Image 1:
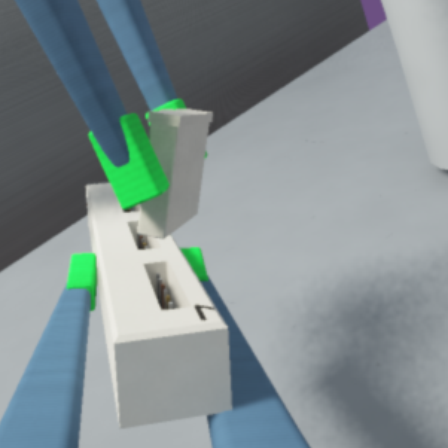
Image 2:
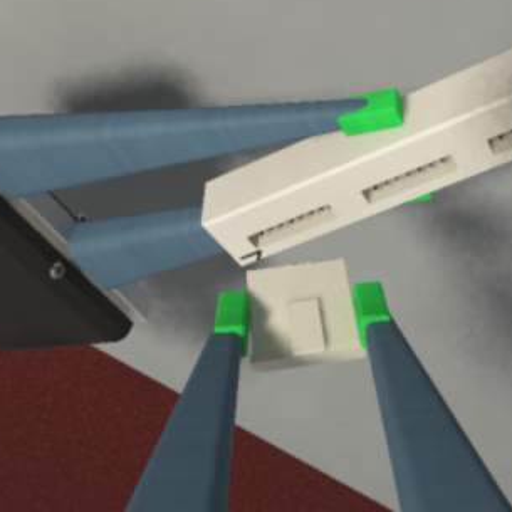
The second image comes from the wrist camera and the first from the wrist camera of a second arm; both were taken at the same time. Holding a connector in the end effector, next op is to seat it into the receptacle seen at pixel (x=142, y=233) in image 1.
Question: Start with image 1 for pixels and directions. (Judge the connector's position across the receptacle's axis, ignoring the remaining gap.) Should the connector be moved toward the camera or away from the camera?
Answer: away from the camera

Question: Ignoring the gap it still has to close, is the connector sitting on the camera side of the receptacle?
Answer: Yes

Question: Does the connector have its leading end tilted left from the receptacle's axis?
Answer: yes

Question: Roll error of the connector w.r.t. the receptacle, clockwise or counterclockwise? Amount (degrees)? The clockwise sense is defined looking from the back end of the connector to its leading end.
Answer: 28° clockwise

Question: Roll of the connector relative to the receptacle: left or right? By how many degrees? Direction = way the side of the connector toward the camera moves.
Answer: 28° left

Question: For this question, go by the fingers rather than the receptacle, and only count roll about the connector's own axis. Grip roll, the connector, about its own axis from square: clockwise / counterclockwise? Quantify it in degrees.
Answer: 1° clockwise
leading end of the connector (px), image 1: (169, 223)
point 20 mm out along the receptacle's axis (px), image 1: (137, 157)
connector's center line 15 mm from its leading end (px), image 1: (179, 149)
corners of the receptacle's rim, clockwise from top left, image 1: (126, 221), (146, 219), (161, 247), (137, 250)
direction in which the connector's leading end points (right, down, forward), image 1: [-0.12, 0.99, 0.06]
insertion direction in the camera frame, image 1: [0.06, 0.99, 0.10]
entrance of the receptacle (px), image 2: (409, 180)
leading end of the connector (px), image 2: (296, 269)
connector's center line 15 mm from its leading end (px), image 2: (304, 327)
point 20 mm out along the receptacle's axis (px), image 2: (424, 243)
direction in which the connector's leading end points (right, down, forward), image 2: [-0.15, -0.72, 0.67]
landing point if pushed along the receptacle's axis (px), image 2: (294, 231)
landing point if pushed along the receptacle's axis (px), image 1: (173, 282)
